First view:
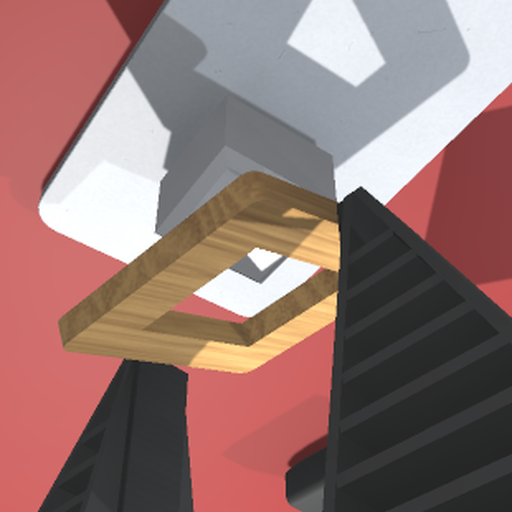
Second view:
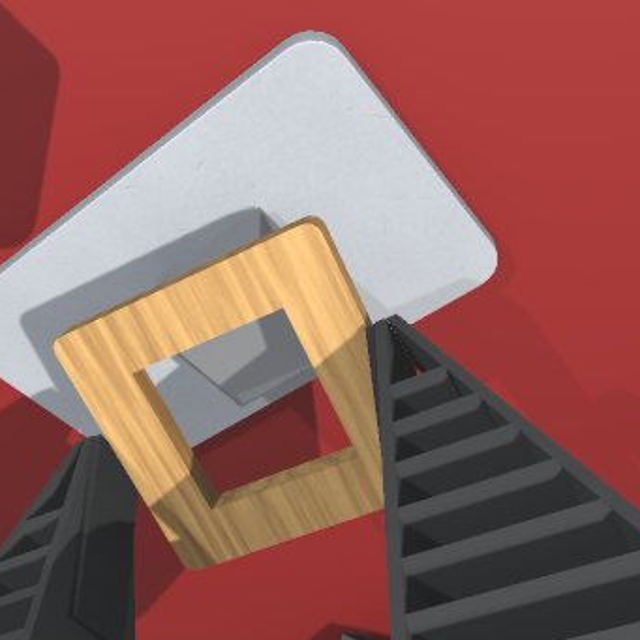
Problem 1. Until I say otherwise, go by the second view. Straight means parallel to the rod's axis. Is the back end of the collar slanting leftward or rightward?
It slants leftward.

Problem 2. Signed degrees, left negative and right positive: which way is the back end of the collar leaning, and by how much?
-10°

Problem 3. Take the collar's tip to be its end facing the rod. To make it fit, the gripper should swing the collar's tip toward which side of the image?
Left

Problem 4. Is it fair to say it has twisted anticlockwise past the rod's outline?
No

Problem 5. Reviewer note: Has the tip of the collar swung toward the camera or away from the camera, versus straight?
The tip has swung 22° away from the camera.
